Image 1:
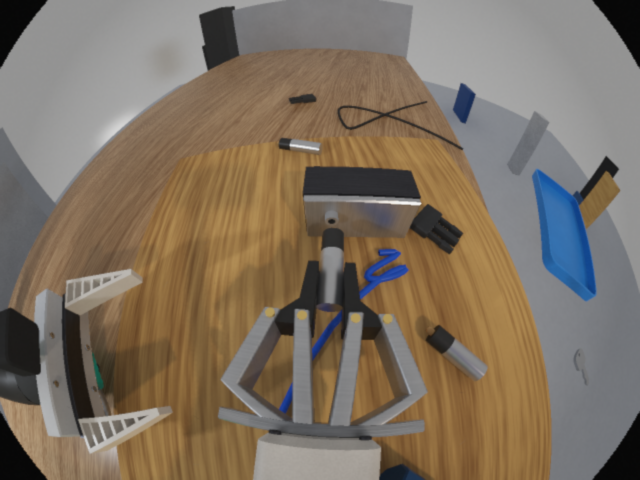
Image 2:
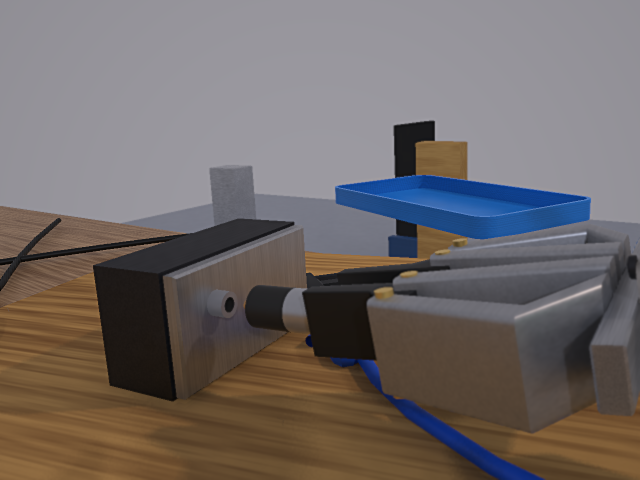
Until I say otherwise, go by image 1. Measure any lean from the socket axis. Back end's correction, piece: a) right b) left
a
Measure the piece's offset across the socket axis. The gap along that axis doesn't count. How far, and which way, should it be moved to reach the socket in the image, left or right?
1.2 mm left
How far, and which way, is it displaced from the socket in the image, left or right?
1.2 mm right
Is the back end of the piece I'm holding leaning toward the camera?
Yes.
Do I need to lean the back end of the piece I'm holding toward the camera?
No.
